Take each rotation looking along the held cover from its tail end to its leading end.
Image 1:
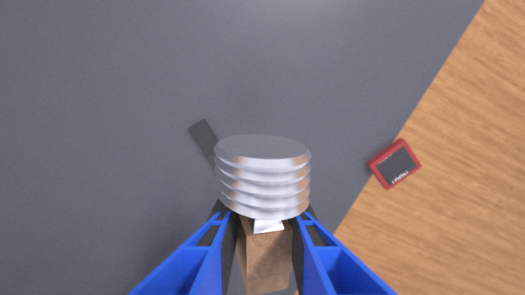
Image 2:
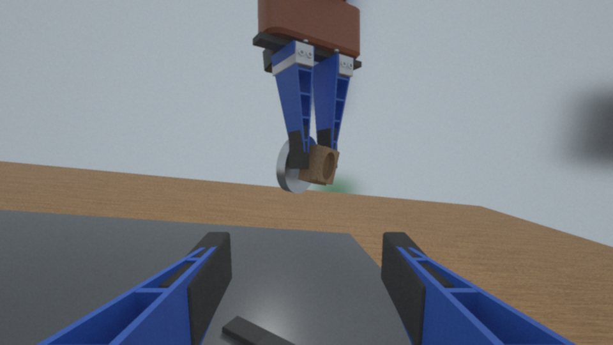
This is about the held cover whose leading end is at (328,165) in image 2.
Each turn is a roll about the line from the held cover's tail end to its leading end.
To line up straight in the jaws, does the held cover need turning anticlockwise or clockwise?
Clockwise
